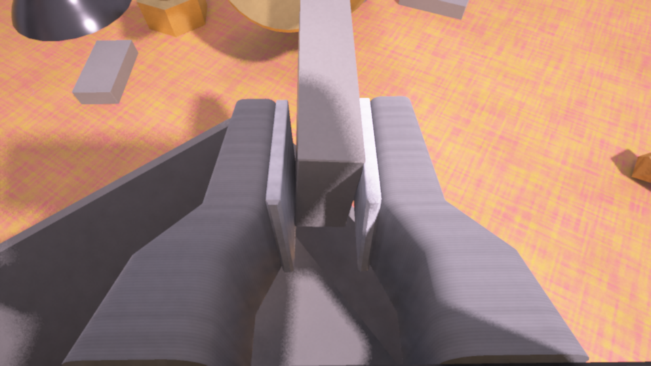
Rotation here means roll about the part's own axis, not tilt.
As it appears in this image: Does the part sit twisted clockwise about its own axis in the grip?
yes

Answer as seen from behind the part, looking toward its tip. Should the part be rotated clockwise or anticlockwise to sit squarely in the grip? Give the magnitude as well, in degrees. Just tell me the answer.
anticlockwise, 6.2°

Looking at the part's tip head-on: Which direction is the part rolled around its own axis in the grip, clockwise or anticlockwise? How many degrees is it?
anticlockwise, 6.2°

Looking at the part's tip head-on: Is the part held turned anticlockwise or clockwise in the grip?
anticlockwise
